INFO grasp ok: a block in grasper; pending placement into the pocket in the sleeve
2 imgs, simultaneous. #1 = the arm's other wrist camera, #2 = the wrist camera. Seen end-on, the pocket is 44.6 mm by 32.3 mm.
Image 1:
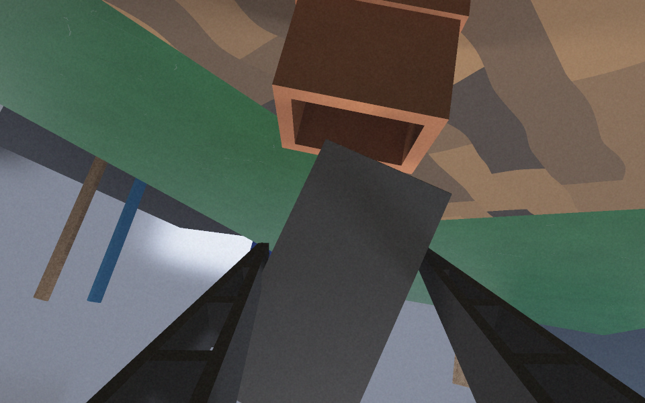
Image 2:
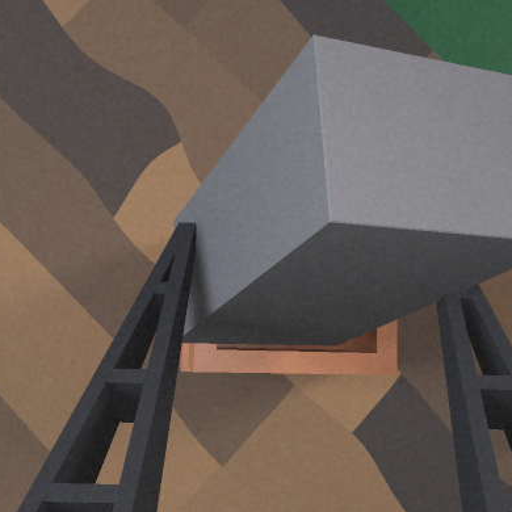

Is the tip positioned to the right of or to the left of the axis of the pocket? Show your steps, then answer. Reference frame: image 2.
Tip at (256, 284), pocket at (299, 291)
Gap along the axis ≈ 12.6 mm
Pushed straight in, it lands at (250, 287)
Its miss has a component of 49.1 px to the left
Scale that way ≈ 3.58 px/mm
Offset = 49.1 / 3.58 = 13.7 mm
So: Left

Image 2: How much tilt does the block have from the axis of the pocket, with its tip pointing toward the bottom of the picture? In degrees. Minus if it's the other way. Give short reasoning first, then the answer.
Tip at (256, 284)
50 mm back along its center line: (344, 217)
If it were straight, that would be at (289, 267)
The difference has a component of 52.6 px toward the top of the picture
At about 5.09 px/mm, that's 52.6 / 5.09 = 10.3 mm
Its rear end leans asin(10.3 / 50) = 12° that way, so its tip points toward the bottom of the picture
So: +12

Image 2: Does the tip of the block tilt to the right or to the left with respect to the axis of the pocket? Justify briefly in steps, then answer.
Tip at (256, 284)
50 mm back along its center line: (344, 217)
If it were straight, that would be at (289, 267)
The difference has a component of 58.0 px to the right
At about 5.01 px/mm, that's 58.0 / 5.01 = 11.6 mm
Its rear end leans asin(11.6 / 50) = 13° that way, so its tip points to the left
So: Left

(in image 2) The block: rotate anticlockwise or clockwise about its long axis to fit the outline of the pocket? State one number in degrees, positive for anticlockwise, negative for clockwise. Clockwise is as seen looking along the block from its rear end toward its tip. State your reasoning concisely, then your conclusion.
Across its tip, its midline runs from (253, 227) to (258, 344)
Matched to the pocket, that would run from (255, 227) to (257, 344)
So it's rolled about 2° anticlockwise
So: -2

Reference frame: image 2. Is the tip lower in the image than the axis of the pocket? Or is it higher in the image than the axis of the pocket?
Higher

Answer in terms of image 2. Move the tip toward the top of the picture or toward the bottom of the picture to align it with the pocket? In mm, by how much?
1.2 mm down
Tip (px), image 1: (382, 175)
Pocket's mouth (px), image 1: (352, 135)
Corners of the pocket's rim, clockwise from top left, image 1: (291, 98), (424, 125), (401, 165), (294, 143)
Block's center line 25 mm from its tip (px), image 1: (353, 238)
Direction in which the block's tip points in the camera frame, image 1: [0.43, -0.90, 0.08]
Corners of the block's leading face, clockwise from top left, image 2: (173, 220), (327, 233), (336, 346), (173, 343)
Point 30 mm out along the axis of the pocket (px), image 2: (322, 285)
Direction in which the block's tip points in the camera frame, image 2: [-0.40, 0.38, 0.84]
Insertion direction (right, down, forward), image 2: [-0.18, 0.19, 0.96]
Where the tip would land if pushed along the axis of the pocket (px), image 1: (388, 144)

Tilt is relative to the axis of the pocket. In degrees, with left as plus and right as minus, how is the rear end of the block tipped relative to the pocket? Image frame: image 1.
+14°
